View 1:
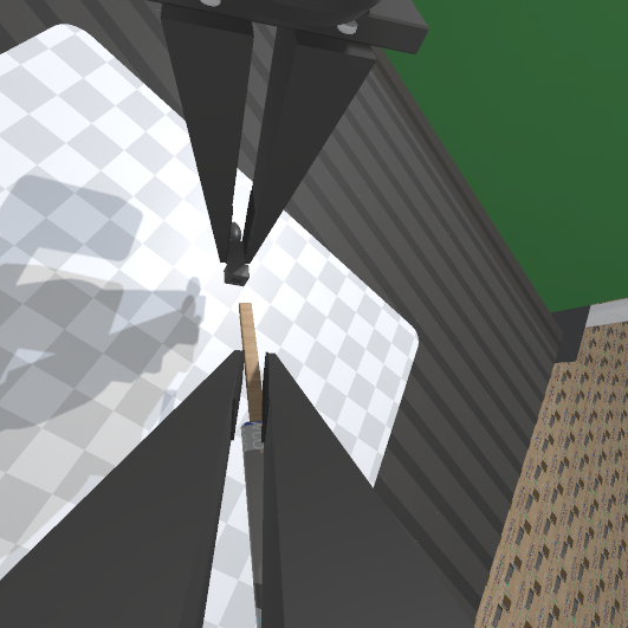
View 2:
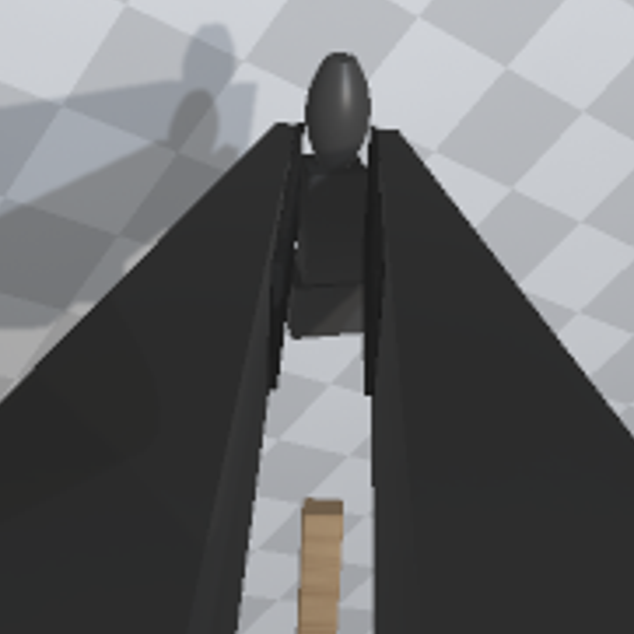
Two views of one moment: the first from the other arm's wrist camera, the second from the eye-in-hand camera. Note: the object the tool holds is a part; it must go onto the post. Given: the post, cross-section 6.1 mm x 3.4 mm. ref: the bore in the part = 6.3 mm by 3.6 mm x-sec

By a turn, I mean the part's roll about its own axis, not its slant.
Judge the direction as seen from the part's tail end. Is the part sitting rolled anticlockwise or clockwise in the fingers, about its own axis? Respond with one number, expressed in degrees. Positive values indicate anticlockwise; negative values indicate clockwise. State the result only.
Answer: 14
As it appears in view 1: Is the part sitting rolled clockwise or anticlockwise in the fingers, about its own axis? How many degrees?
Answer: clockwise, 14°
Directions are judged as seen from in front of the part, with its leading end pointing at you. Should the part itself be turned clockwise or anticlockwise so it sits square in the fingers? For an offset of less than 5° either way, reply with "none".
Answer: anticlockwise
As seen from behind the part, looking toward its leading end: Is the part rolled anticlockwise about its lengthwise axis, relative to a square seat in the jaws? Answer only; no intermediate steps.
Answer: yes
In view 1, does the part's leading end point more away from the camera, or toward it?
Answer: toward
